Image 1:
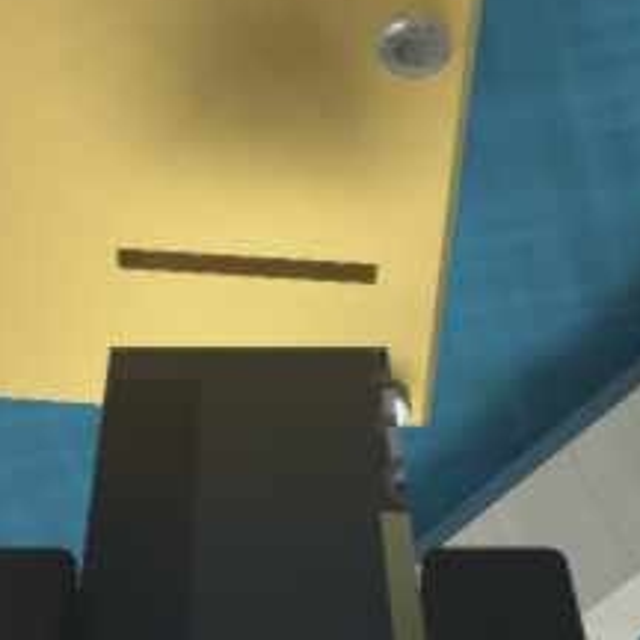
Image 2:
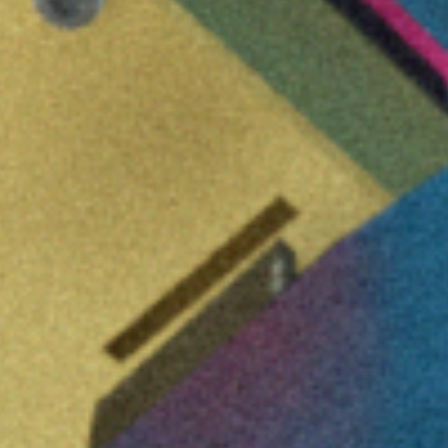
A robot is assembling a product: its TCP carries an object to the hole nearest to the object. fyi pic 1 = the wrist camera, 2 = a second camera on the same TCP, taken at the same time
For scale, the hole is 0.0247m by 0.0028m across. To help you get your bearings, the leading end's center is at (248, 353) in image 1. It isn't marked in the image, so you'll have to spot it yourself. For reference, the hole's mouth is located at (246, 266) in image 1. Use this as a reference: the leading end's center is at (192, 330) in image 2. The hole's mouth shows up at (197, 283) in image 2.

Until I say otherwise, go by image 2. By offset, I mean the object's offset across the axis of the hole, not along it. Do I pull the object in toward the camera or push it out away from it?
Push it out away from the camera, 1.4 mm.
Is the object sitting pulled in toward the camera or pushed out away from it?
Pulled in toward the camera, 1.4 mm.
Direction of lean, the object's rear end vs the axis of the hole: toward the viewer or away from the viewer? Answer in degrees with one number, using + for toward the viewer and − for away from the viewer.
5
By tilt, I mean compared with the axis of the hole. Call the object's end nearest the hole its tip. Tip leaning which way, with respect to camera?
Away from the camera.
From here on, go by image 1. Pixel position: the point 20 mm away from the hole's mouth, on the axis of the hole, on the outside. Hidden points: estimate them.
(229, 479)
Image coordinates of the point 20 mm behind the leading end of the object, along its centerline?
(248, 600)
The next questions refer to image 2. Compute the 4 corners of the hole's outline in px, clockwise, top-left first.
(99, 349), (279, 194), (301, 212), (120, 365)
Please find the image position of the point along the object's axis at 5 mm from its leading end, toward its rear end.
(191, 358)
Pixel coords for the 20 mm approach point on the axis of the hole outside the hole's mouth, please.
(192, 412)
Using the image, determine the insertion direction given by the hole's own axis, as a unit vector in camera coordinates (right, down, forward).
[0.00, -0.35, 0.94]
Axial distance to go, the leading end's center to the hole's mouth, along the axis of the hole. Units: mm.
9.8 mm
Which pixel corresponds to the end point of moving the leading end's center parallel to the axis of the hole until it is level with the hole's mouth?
(195, 271)
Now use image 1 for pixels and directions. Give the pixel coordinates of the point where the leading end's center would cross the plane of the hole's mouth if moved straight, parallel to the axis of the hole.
(255, 258)
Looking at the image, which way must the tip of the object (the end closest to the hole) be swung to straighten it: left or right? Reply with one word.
right
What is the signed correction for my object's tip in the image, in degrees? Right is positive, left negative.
4°
